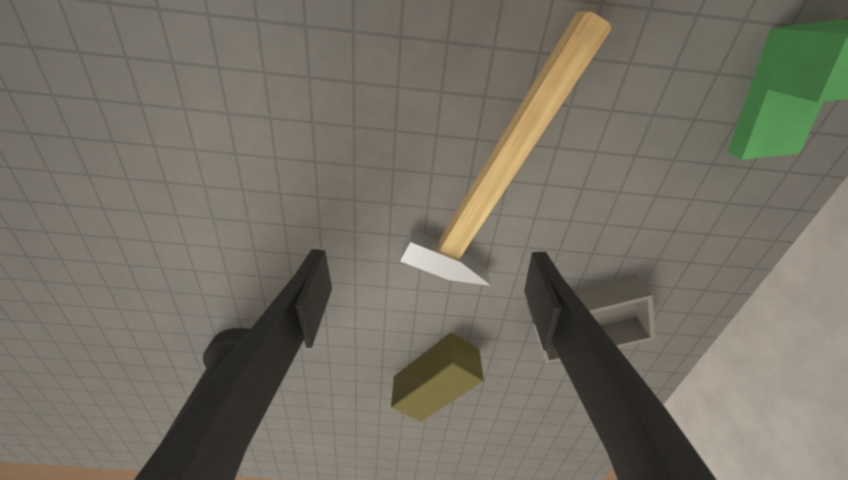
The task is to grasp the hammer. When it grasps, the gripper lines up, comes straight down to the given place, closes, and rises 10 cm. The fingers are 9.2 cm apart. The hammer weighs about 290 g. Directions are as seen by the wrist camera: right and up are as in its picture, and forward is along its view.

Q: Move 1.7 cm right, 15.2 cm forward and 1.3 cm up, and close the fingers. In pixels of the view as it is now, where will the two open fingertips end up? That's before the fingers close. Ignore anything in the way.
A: (393, 240) and (497, 241)

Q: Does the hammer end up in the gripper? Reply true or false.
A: true

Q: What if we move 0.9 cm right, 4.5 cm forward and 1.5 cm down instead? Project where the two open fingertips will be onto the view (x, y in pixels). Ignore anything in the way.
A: (364, 289) and (520, 290)

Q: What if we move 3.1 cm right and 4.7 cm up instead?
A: (396, 167) and (594, 169)
